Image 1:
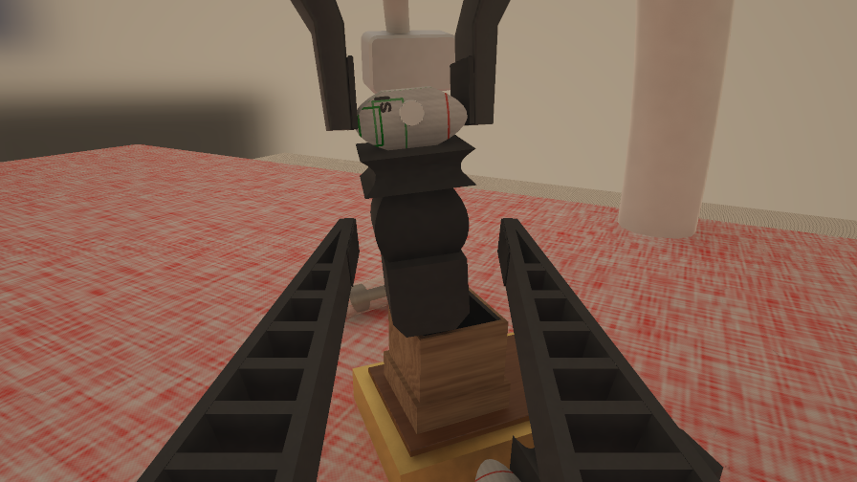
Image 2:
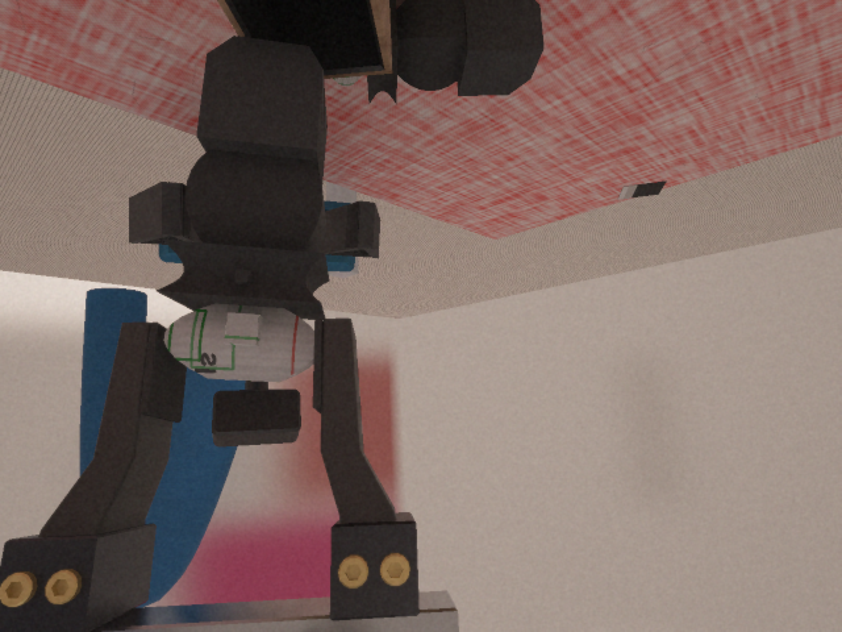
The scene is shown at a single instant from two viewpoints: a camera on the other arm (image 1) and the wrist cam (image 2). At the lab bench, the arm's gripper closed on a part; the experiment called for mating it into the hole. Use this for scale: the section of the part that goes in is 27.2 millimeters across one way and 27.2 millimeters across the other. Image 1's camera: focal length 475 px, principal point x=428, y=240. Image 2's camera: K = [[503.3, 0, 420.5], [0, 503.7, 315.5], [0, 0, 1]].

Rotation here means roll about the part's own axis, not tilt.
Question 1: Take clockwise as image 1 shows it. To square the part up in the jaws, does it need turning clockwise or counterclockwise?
counterclockwise
